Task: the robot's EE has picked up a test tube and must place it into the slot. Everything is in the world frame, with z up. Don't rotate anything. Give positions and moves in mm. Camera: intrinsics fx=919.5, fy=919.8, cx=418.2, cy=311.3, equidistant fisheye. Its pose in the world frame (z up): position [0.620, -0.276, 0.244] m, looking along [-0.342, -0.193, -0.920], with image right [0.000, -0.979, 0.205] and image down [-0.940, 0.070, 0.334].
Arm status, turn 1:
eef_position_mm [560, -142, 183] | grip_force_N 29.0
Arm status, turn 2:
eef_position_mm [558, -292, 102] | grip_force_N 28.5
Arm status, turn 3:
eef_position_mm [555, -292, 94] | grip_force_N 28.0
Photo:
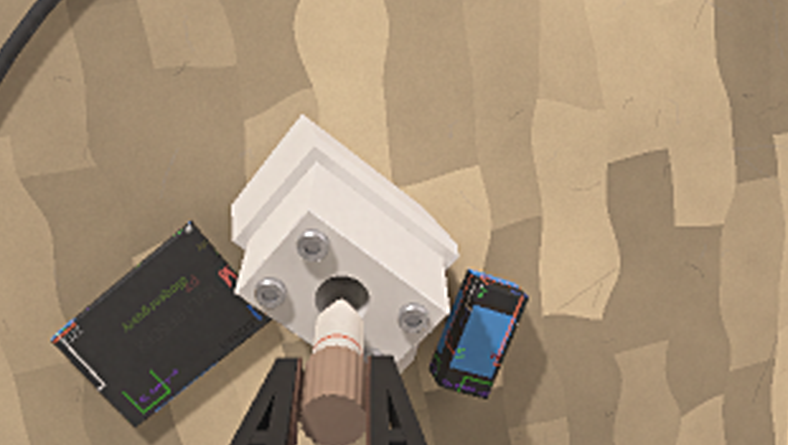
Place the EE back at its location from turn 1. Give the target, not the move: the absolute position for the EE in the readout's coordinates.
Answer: [560, -142, 183]

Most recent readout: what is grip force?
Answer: 28.0 N
